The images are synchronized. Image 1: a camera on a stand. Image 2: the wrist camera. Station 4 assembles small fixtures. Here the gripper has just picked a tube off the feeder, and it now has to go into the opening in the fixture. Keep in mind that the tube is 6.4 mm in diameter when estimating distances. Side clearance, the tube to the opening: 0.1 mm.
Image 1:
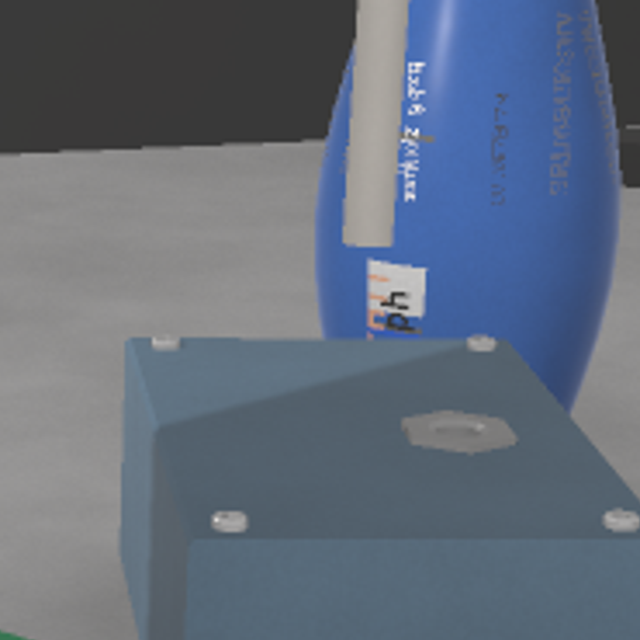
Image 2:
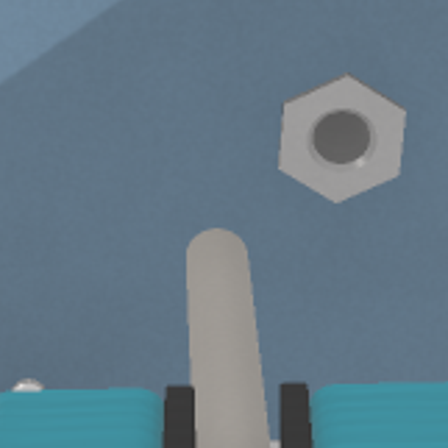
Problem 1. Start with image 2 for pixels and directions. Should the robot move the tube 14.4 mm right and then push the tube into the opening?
No. Swing the tube's tail end 2° left and 5° farther from the camera, pivoting on its tip. Then make that move, and guide it straight in.
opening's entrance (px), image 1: (458, 427)
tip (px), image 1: (367, 243)
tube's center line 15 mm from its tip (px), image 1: (375, 125)
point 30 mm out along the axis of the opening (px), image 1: (475, 203)
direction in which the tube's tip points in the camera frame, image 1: [-0.04, 0.97, 0.26]
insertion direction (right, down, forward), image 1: [-0.02, 0.94, 0.35]
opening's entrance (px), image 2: (342, 140)
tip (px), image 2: (216, 257)
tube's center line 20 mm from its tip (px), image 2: (223, 341)
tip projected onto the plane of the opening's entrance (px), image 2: (216, 153)
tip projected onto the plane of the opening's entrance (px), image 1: (355, 433)
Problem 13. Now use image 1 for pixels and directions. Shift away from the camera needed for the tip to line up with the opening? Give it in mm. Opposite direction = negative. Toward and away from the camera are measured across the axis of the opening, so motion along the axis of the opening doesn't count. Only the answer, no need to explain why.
5.3
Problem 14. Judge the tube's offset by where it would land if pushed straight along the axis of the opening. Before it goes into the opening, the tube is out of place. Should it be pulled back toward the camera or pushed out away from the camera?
Pushed out
